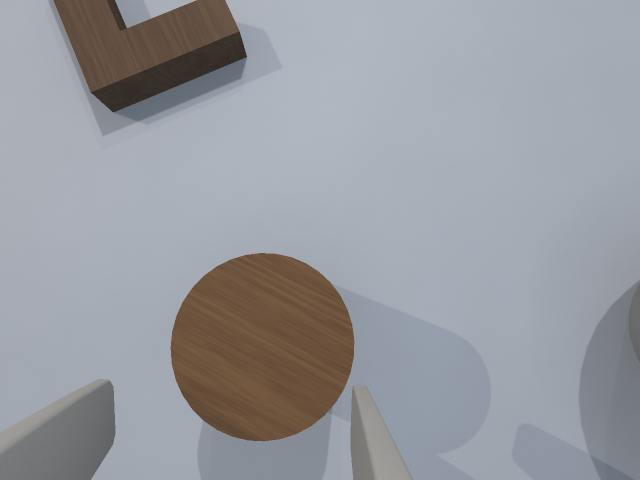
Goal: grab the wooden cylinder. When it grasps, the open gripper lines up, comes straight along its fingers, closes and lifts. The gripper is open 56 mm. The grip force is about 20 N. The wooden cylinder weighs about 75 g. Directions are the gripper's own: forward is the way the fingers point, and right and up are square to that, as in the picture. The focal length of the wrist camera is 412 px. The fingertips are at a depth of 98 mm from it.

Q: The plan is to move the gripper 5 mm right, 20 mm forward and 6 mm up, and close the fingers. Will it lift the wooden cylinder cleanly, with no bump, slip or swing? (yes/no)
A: yes
